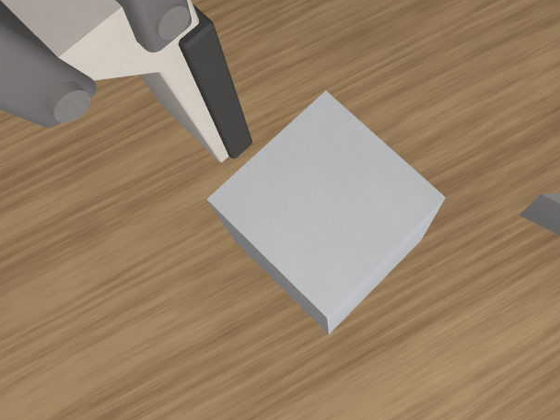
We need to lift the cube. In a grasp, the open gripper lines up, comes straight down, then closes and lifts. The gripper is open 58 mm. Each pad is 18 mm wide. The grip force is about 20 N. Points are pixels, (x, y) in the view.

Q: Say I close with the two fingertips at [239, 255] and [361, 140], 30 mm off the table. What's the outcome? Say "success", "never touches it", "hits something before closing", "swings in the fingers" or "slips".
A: success
